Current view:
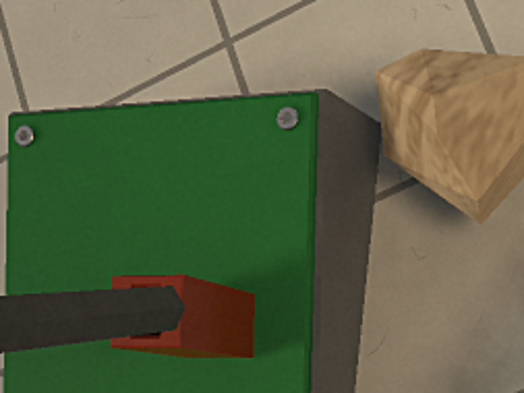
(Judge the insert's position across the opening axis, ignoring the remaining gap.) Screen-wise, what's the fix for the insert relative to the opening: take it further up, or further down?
Take it further down on the screen.

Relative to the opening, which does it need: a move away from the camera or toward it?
away

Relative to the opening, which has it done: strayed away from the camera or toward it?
toward

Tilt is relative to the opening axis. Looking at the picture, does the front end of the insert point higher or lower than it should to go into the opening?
higher

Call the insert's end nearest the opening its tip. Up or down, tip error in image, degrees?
Up 8°
